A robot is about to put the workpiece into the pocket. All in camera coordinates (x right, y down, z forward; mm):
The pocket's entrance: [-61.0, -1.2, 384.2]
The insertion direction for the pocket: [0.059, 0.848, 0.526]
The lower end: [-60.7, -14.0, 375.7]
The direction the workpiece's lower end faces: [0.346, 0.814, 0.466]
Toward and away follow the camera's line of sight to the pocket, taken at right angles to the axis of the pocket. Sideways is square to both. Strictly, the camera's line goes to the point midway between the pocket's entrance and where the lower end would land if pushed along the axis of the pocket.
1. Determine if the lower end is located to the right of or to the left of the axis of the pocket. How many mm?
Right, 1.1 mm

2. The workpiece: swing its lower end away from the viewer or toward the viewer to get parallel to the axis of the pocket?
Away

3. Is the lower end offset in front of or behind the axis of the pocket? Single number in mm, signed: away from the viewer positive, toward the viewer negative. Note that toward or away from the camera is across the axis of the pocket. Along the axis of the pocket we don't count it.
-0.8

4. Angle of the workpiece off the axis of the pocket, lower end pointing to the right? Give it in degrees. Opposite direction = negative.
16
